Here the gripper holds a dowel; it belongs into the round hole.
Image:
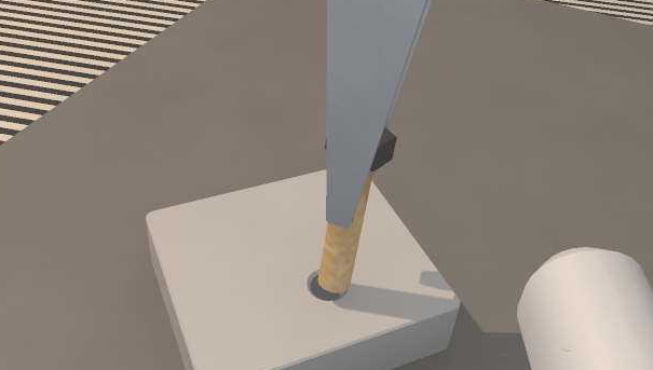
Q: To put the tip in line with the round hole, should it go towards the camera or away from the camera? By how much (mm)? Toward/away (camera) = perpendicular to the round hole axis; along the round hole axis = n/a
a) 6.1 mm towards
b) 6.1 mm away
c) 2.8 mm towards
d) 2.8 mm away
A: d
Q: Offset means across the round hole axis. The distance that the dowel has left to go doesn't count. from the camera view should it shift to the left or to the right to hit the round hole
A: to the left
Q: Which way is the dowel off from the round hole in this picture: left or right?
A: right
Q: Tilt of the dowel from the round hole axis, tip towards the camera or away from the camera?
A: towards
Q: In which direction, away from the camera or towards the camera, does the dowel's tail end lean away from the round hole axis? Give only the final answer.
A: away
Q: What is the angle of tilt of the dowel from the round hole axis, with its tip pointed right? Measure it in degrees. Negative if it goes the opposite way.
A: -3
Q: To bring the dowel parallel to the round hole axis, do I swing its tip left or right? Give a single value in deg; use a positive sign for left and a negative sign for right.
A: -3
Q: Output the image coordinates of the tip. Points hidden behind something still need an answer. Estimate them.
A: (334, 281)
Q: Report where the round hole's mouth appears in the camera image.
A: (327, 284)
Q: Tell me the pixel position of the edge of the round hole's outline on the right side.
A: (345, 286)
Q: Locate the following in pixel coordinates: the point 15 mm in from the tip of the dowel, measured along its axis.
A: (340, 247)
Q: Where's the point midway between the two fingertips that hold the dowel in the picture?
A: (349, 202)
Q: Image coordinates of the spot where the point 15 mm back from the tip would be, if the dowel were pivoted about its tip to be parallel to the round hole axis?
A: (337, 252)
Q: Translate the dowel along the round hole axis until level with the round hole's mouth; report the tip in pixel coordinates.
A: (332, 291)
